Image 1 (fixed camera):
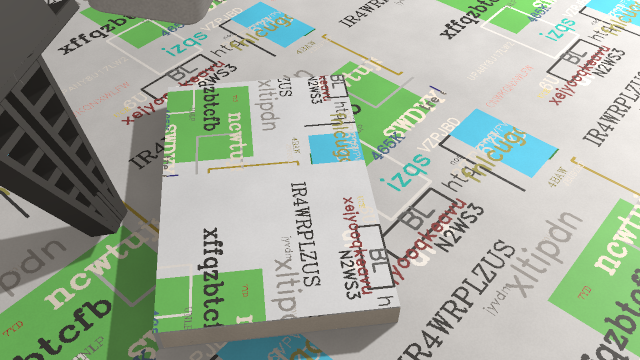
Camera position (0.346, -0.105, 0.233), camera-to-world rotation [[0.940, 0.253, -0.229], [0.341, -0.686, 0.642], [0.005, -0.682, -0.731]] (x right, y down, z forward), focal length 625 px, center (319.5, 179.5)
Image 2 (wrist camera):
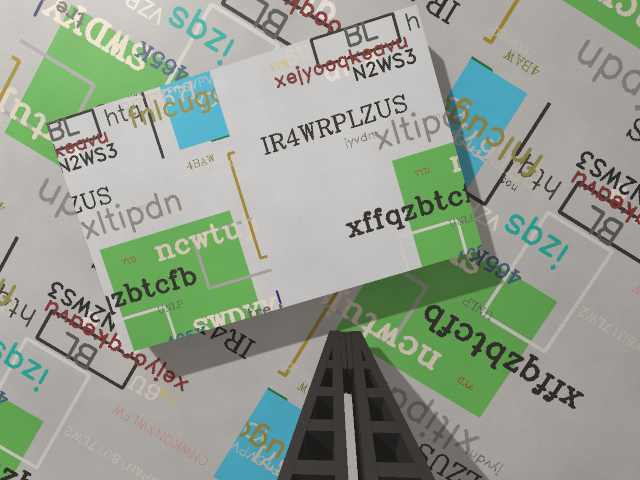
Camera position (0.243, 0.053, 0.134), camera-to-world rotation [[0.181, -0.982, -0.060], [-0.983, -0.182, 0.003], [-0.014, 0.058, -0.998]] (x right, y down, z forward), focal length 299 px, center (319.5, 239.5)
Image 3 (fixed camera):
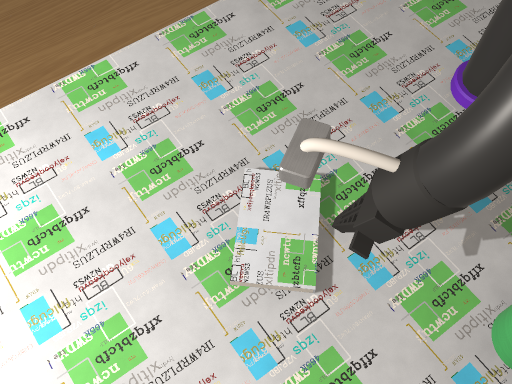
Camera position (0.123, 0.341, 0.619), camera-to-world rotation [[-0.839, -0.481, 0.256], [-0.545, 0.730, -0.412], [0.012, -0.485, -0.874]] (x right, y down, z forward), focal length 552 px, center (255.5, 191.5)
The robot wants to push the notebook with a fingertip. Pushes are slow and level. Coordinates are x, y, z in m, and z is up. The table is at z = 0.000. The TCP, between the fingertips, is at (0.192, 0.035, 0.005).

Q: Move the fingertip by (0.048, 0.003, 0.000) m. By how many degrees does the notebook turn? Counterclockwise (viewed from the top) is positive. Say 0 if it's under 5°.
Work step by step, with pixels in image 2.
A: The push goes from (344, 343) to (359, 236).
In image 2, it goes mostly up.
The center of mass is at (267, 188).
The push's line passes right of the center of mass.
Pushing up, right of the center of mass, turns it counterclockwise.
Answer: 15

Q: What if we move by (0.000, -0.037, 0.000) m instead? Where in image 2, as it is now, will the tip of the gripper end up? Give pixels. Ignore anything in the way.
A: (426, 358)
